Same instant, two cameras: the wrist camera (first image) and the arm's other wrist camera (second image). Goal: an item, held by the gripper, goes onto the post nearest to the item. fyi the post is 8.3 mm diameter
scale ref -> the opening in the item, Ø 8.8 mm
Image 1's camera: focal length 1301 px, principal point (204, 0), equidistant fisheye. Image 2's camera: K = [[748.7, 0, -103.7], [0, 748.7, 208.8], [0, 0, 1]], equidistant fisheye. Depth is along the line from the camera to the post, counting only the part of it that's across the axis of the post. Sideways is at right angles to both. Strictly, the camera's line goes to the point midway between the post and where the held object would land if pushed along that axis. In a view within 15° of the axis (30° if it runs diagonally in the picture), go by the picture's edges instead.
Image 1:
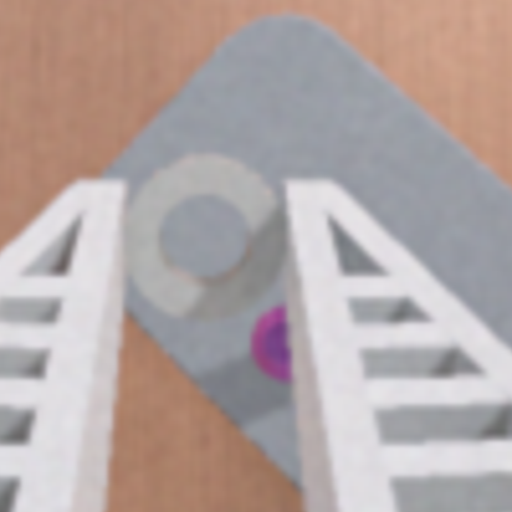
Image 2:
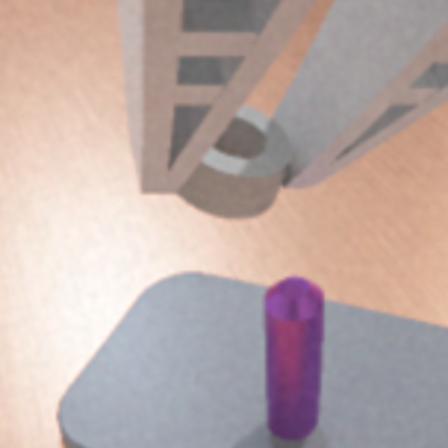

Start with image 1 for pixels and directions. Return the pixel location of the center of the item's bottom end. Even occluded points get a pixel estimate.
(204, 232)

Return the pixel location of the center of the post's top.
(283, 342)

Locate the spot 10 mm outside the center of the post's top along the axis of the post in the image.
(259, 341)

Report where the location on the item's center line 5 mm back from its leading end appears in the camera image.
(204, 238)

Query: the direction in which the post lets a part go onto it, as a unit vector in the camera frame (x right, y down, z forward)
[0.29, 0.26, 0.92]

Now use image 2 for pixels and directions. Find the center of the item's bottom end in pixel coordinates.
(220, 179)

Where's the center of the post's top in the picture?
(293, 287)

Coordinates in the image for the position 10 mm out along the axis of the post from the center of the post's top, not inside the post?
(291, 225)

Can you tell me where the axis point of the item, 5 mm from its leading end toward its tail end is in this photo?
(230, 149)

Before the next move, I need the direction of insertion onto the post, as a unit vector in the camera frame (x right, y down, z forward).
[0.34, 0.80, 0.49]

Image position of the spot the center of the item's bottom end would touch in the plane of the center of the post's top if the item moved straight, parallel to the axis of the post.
(229, 251)

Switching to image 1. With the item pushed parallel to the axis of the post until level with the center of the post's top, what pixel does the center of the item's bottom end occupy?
(237, 243)

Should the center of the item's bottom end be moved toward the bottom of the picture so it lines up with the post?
yes

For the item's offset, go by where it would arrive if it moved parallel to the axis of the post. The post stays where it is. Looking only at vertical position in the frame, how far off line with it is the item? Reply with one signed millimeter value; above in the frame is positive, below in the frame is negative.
+10.8 mm

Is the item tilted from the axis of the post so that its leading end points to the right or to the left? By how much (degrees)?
left, 17°

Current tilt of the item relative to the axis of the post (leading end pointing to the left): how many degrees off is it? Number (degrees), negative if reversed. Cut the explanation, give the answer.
+17

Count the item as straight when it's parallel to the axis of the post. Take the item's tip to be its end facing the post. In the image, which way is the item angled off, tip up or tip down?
Tip up

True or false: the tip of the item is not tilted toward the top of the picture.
False

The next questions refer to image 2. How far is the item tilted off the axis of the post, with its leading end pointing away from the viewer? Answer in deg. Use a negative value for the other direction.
+6
